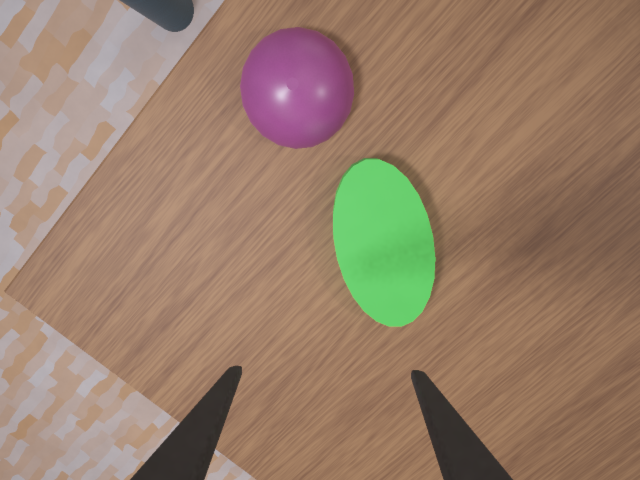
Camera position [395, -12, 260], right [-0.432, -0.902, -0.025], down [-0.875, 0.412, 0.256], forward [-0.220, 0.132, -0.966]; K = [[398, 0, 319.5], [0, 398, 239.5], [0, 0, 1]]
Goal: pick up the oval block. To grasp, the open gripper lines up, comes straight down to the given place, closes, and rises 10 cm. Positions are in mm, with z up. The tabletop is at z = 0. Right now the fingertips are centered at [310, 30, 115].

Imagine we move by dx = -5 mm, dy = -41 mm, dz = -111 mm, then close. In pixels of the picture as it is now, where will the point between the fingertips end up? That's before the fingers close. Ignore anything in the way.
[386, 260]

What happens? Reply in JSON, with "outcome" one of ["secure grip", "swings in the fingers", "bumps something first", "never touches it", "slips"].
{"outcome": "secure grip"}

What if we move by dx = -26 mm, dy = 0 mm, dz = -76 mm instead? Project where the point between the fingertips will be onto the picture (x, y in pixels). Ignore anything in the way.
[345, 334]

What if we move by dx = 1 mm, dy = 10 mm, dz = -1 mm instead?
[303, 377]

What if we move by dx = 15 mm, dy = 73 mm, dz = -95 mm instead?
[218, 312]

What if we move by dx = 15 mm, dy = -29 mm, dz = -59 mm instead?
[363, 266]

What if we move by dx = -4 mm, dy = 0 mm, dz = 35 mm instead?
[329, 442]

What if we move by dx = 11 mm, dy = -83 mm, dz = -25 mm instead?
[486, 249]

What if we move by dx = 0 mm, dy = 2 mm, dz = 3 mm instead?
[321, 379]

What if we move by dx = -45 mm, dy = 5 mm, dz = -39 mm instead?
[354, 401]
